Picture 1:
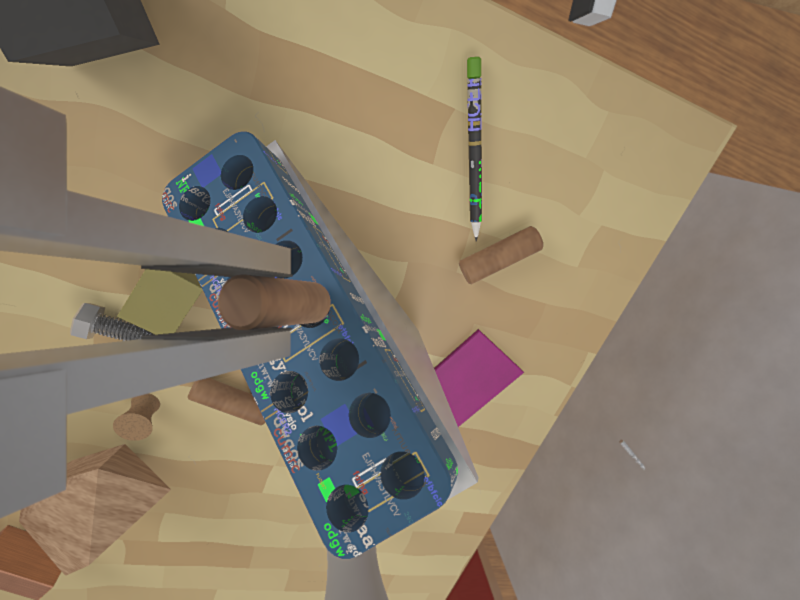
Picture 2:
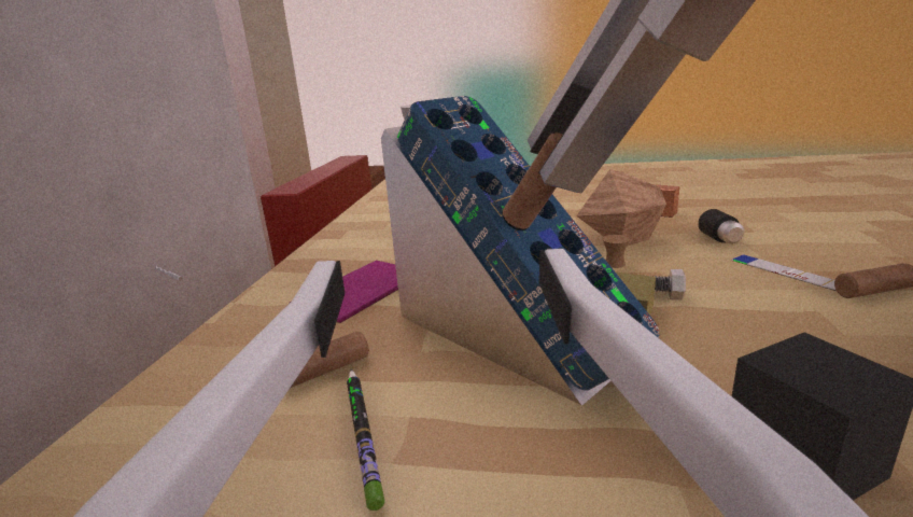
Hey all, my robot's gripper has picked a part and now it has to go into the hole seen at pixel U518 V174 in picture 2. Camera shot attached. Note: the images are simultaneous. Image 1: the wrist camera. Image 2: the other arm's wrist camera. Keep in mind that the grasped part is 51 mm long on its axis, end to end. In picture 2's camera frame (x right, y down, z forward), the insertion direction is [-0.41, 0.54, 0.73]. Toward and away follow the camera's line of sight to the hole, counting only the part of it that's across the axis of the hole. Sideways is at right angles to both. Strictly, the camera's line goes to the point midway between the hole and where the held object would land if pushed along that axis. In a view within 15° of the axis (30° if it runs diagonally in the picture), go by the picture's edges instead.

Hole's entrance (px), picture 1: (288, 391)
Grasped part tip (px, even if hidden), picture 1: (312, 302)
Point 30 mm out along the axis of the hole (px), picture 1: (246, 396)
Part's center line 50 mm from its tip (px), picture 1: (242, 302)
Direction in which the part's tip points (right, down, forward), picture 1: [0.21, 0.00, 0.98]
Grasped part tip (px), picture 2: (515, 219)
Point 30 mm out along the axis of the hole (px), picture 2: (546, 138)
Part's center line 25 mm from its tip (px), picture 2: (538, 184)
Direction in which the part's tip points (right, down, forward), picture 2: [-0.38, 0.66, 0.64]
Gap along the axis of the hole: 1.2 mm
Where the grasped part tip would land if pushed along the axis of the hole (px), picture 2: (514, 220)
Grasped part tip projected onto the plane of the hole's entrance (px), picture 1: (313, 302)
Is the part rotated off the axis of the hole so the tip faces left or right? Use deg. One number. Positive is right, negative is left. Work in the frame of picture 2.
6
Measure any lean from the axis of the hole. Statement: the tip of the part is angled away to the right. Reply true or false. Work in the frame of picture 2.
true
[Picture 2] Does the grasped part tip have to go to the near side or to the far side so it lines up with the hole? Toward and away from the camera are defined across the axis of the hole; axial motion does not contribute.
Far side
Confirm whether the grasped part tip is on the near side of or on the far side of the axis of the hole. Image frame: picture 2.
Near side
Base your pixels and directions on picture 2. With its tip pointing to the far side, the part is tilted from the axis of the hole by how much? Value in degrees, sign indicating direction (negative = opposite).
-6
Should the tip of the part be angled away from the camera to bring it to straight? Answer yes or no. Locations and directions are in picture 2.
yes
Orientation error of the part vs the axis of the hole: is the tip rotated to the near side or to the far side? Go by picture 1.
Far side
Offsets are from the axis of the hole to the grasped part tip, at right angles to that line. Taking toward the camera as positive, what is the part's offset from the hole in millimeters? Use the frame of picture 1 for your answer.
5.7 mm
